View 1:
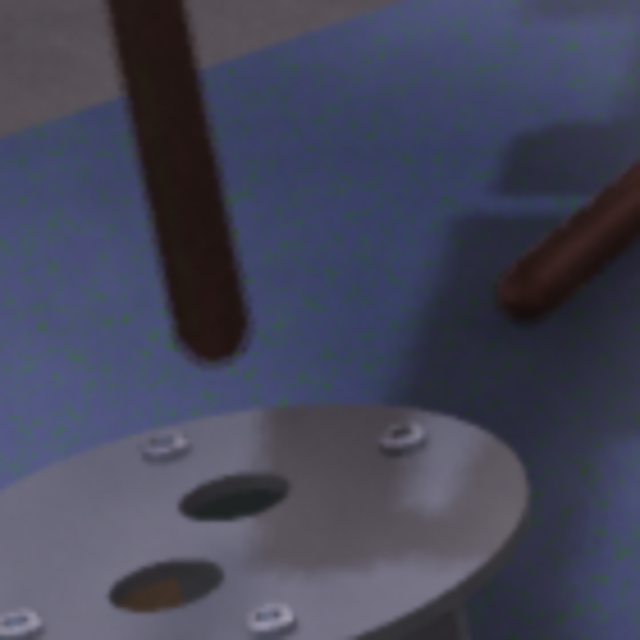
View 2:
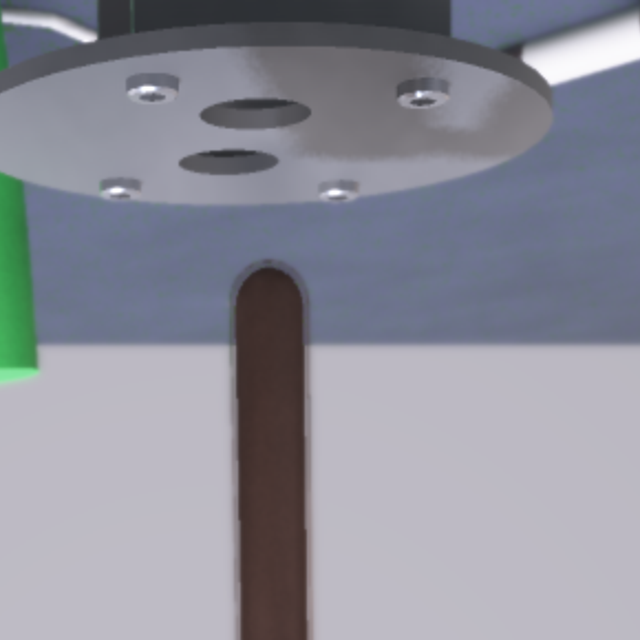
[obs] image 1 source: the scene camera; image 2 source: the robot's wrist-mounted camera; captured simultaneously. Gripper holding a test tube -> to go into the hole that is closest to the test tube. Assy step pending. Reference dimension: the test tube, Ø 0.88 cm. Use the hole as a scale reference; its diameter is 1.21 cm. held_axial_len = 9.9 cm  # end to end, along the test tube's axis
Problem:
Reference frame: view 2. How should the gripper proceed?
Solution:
It's lined up and straight, so push it straight in.
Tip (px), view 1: [219, 364]
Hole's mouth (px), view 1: [234, 496]
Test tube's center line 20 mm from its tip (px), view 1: [184, 191]
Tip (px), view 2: [268, 260]
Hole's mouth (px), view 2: [255, 114]
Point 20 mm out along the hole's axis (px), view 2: [258, 307]
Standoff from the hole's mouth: 15 mm
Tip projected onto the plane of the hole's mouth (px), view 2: [266, 112]
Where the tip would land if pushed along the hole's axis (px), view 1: [245, 493]
